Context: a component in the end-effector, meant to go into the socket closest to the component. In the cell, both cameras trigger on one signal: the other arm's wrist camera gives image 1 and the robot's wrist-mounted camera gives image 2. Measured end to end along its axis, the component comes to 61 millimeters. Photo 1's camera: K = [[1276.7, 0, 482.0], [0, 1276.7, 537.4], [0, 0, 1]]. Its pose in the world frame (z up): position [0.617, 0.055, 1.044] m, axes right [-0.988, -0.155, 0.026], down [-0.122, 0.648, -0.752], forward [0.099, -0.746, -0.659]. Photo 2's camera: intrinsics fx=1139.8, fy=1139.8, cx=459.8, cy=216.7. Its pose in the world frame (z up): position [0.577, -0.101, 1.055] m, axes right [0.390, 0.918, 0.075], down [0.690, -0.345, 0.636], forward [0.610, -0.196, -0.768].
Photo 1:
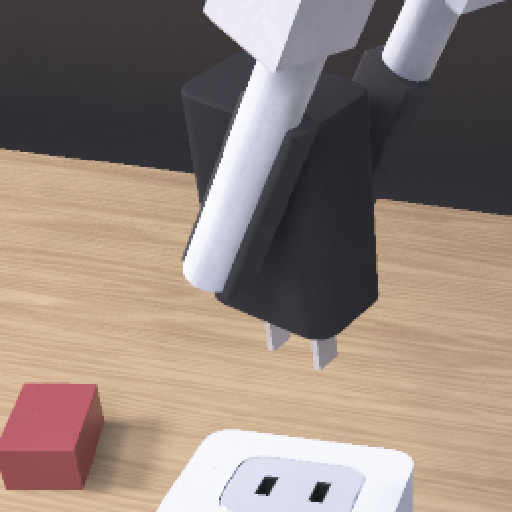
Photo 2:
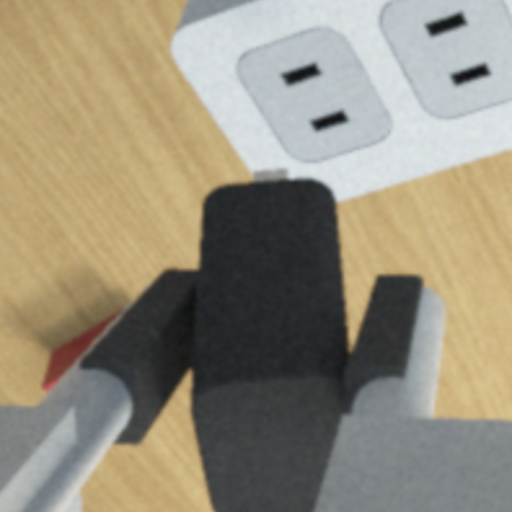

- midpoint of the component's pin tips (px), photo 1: [302, 353]
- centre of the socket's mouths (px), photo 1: [293, 488]
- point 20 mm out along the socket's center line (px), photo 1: [289, 413]
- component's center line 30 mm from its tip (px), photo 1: [289, 233]
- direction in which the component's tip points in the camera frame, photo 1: [-0.01, 0.70, 0.71]
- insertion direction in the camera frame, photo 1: [-0.04, 0.81, 0.58]
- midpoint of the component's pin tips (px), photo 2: [274, 199]
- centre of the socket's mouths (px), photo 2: [315, 98]
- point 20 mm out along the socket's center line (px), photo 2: [304, 159]
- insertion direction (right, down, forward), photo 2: [0.02, -0.67, 0.75]
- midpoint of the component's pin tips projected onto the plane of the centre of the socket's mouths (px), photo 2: [297, 91]
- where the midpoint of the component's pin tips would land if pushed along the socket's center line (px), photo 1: [308, 484]
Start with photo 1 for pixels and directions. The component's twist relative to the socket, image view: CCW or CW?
CW
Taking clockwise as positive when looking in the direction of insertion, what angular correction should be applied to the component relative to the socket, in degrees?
-22°
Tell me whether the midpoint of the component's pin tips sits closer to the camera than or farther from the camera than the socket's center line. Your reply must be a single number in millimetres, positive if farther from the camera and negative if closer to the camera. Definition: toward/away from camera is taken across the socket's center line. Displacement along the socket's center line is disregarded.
1.7
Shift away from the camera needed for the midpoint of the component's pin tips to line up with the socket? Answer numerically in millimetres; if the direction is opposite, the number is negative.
-1.7
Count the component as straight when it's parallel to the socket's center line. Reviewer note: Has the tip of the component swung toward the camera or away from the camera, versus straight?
The tip has swung 9° away from the camera.
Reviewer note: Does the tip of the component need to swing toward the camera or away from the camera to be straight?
The tip needs to swing 9° toward the camera.
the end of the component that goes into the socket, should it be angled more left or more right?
left
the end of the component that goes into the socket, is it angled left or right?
right
